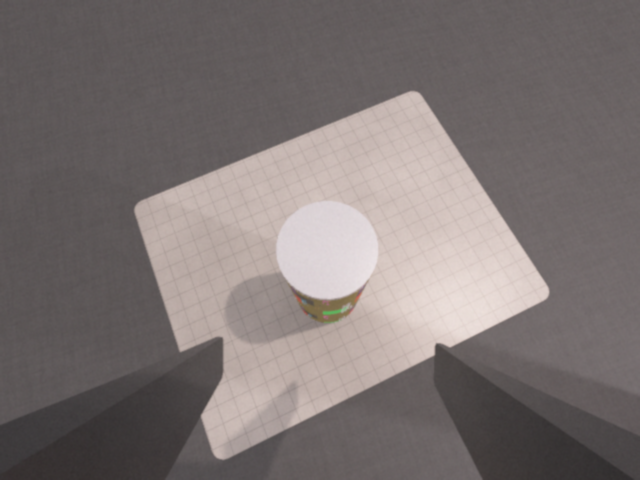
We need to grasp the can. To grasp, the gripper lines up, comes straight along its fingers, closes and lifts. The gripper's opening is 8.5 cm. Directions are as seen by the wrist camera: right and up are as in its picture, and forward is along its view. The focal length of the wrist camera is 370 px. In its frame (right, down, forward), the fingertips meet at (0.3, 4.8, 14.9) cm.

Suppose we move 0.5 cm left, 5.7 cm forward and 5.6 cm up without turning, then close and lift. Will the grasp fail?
No.

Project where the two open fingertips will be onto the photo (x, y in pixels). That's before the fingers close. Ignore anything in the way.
(240, 225) and (392, 228)
